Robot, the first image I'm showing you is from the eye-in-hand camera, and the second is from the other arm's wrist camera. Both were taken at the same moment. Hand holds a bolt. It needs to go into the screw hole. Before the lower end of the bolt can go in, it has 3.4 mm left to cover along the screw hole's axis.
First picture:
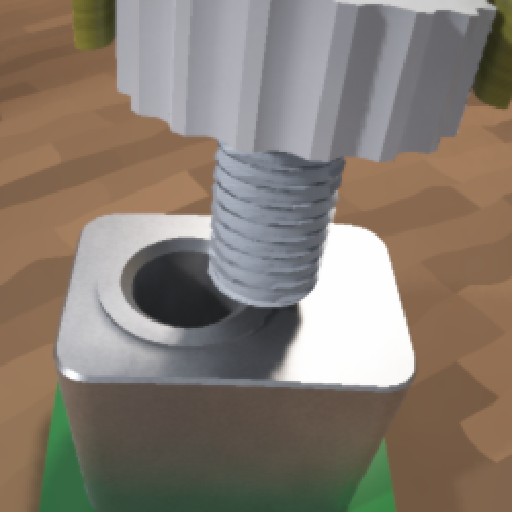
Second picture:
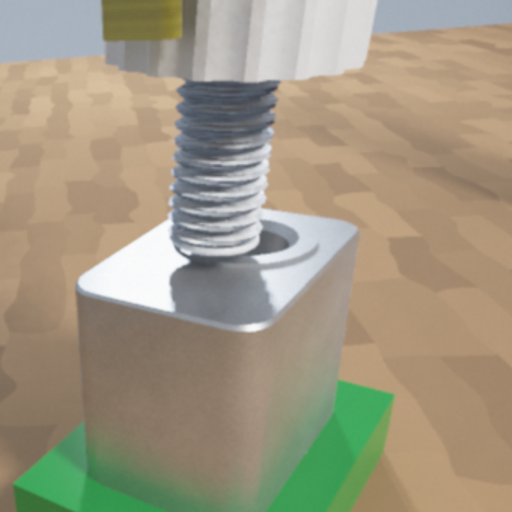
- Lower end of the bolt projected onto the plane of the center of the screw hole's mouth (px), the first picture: [261, 287]
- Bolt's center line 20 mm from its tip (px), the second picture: [221, 146]
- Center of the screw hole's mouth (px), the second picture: [243, 235]
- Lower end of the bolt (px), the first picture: [263, 273]
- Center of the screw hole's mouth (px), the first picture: [188, 278]
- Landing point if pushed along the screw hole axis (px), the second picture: [212, 254]
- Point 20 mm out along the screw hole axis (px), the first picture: [193, 188]
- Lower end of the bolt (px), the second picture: [212, 239]
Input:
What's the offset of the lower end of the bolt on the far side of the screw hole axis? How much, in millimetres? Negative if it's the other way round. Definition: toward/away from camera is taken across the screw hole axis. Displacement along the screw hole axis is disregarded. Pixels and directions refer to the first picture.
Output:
-0.4
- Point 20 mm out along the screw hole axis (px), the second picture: [249, 147]
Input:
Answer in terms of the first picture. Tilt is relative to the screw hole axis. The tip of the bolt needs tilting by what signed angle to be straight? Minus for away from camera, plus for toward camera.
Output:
-3°
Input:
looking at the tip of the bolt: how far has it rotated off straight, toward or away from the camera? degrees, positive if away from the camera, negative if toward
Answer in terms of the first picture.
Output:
-3°
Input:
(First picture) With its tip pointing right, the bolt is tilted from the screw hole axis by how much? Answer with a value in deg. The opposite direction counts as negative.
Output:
1
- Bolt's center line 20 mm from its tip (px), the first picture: [277, 177]
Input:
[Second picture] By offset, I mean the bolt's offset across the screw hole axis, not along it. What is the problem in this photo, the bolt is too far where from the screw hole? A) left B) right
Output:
A
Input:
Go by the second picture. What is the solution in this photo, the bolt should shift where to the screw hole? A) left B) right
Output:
B
